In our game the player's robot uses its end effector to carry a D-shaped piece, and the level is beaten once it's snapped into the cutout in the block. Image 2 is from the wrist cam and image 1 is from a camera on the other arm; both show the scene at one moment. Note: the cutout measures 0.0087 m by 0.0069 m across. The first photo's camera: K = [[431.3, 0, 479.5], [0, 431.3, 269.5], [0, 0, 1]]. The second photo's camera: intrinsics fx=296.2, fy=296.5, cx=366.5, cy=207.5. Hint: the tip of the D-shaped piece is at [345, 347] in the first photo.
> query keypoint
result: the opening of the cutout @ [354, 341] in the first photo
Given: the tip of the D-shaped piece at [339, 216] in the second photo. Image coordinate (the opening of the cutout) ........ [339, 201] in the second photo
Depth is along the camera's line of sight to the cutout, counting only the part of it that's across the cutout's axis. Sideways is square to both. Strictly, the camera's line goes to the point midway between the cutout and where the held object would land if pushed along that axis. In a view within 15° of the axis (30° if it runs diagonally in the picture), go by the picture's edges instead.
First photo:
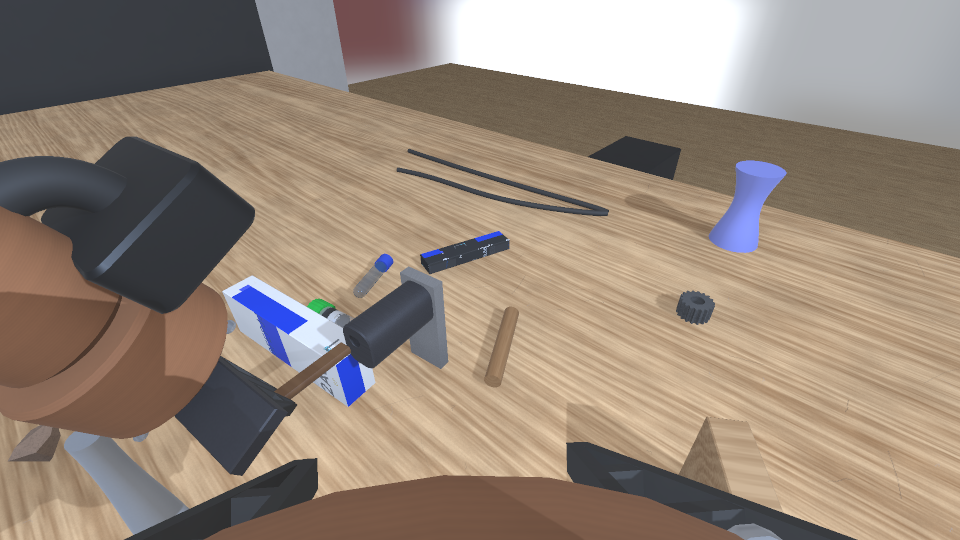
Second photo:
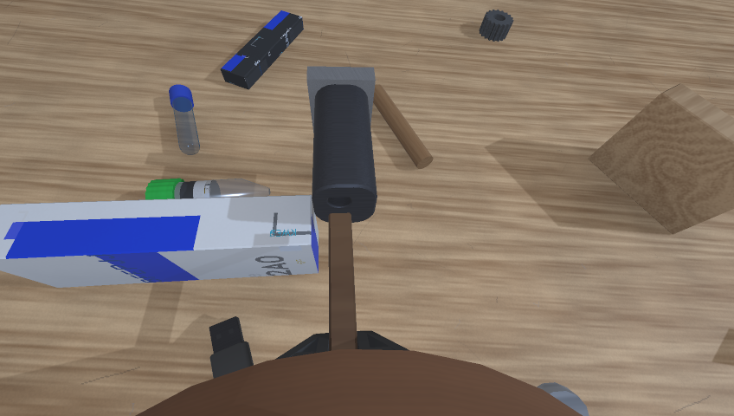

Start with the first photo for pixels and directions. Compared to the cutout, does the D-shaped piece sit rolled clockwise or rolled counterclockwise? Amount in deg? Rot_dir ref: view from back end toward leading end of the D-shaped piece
0 deg
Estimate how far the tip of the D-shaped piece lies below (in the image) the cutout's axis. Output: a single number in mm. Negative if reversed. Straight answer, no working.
0
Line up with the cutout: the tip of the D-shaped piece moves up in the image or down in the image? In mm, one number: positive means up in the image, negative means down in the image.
0
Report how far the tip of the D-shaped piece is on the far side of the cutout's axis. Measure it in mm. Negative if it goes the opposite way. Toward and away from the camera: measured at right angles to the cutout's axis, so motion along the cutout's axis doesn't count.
0
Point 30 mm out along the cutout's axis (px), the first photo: [309, 375]
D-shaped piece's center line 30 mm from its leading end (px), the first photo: [299, 382]
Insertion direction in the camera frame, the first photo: [0.58, -0.48, 0.66]
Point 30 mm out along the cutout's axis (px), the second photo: [341, 284]
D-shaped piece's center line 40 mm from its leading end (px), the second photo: [343, 340]
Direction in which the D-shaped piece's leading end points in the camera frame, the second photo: [-0.07, -0.87, 0.49]
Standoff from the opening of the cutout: 6 mm
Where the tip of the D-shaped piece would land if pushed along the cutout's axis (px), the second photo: [339, 201]
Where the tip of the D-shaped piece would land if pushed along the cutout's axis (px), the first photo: [354, 341]
